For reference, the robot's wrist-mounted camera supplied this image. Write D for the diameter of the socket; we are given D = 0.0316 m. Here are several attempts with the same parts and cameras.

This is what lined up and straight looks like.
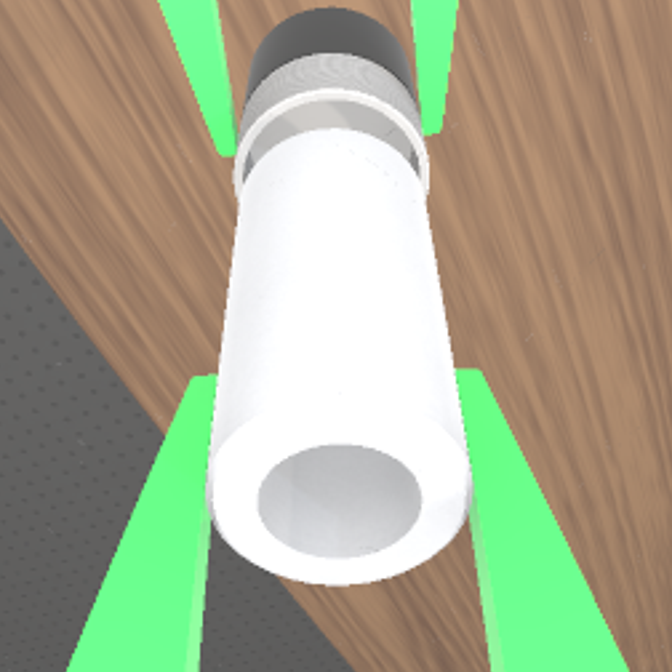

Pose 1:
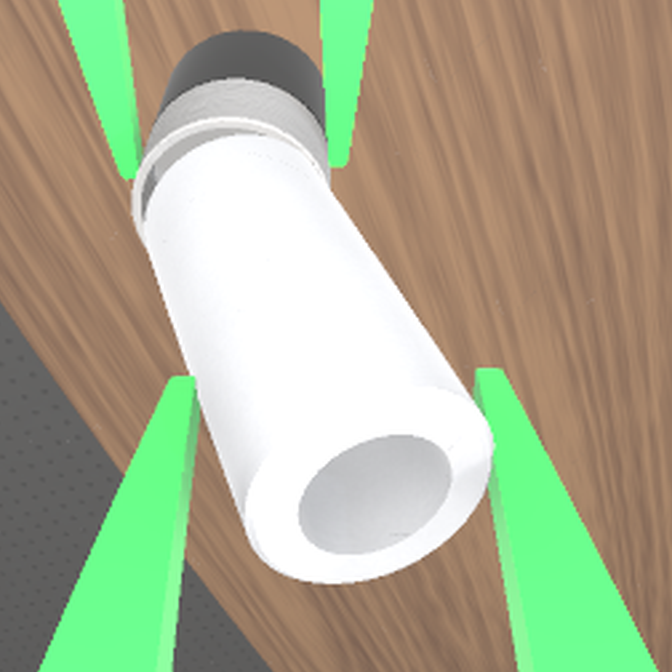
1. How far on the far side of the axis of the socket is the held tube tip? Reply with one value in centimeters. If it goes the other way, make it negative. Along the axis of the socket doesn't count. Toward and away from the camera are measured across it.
-0.24

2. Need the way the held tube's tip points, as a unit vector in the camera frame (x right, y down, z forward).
[-0.33, -0.59, 0.74]

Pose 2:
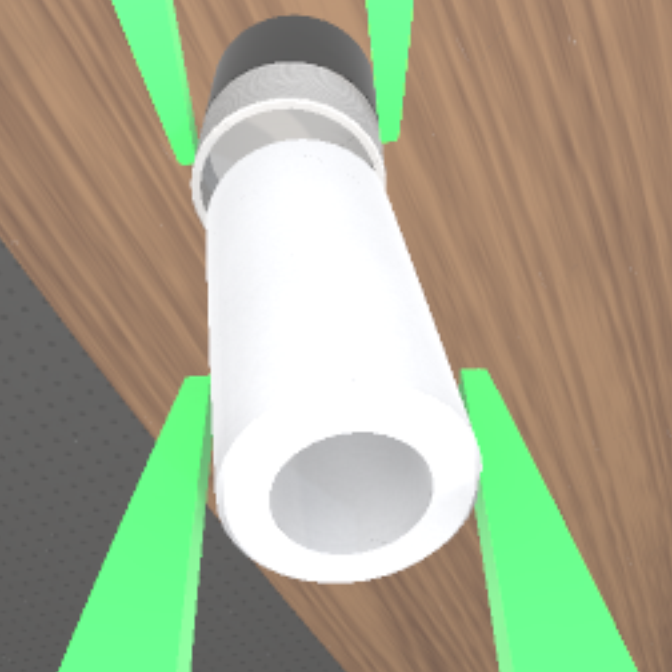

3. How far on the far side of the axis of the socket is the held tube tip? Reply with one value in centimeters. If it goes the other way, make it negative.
0.01

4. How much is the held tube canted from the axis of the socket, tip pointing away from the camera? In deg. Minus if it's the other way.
3.1

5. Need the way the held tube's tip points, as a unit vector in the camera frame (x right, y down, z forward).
[-0.14, -0.58, 0.80]

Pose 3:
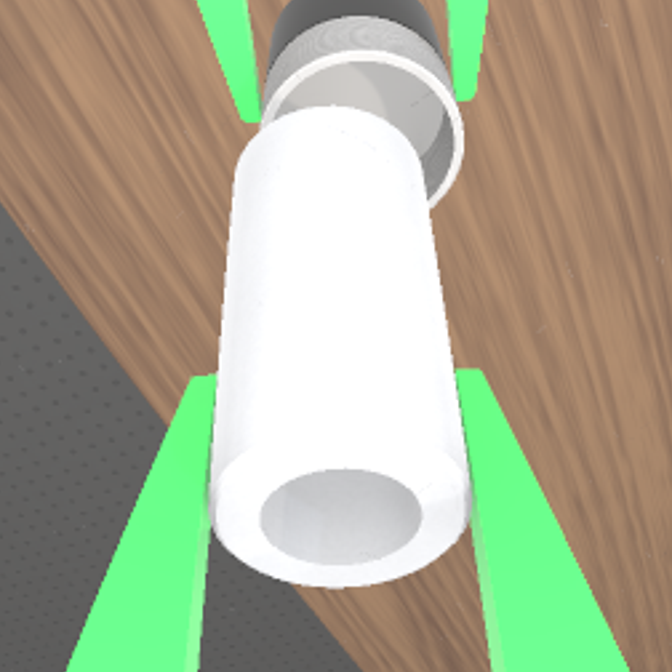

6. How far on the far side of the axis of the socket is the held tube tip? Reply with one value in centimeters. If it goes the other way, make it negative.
0.35

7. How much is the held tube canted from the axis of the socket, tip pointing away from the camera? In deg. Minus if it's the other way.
-6.6

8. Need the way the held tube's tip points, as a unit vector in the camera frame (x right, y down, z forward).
[-0.04, -0.71, 0.71]

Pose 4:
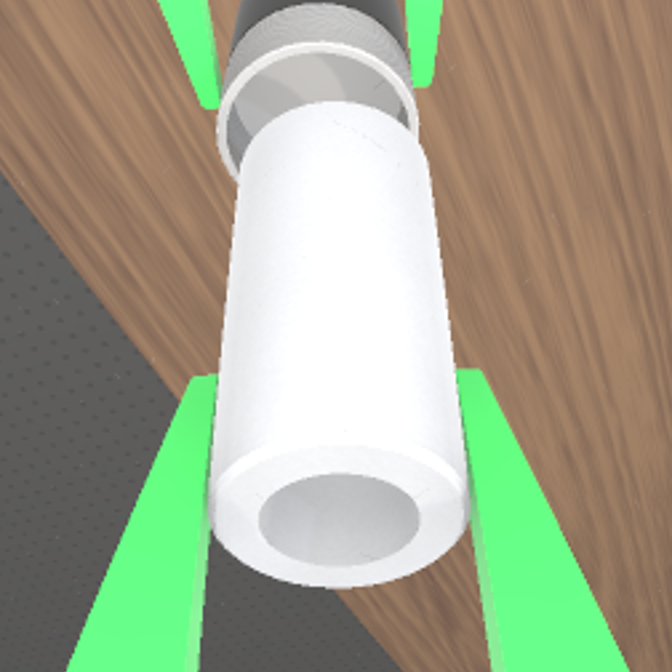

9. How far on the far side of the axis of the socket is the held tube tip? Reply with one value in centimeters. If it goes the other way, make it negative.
0.26

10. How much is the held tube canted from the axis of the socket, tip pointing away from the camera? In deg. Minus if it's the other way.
-4.3

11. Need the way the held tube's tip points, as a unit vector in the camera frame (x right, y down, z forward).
[-0.03, -0.72, 0.69]

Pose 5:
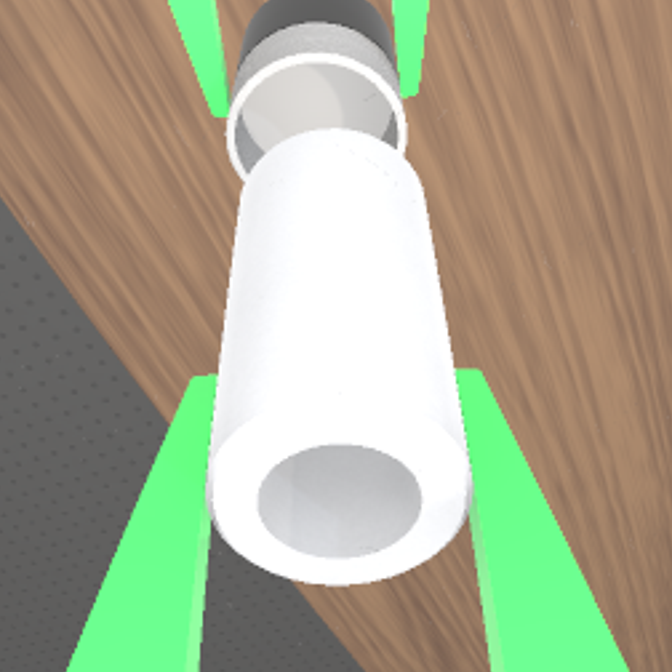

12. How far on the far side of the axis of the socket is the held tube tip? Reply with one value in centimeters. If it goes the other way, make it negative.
-0.02

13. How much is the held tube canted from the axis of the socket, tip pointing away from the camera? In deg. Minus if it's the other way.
0.0

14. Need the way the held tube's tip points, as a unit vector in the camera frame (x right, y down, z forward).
[-0.04, -0.62, 0.78]

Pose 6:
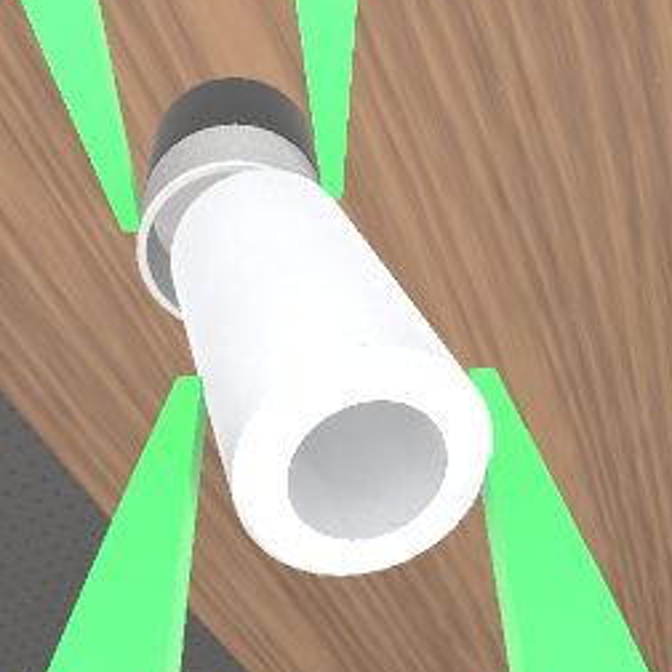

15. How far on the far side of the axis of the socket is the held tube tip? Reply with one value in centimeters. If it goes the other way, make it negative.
-0.30

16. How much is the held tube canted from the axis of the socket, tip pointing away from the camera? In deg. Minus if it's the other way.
6.7

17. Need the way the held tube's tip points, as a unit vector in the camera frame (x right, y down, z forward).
[-0.27, -0.46, 0.85]

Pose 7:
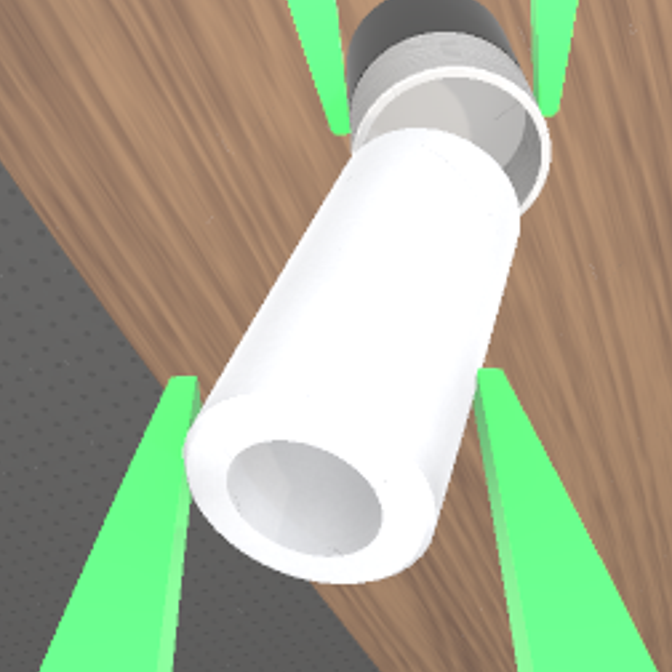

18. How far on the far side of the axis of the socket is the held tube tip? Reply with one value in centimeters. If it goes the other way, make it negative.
0.29

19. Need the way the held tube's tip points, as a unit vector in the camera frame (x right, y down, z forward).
[0.26, -0.61, 0.74]
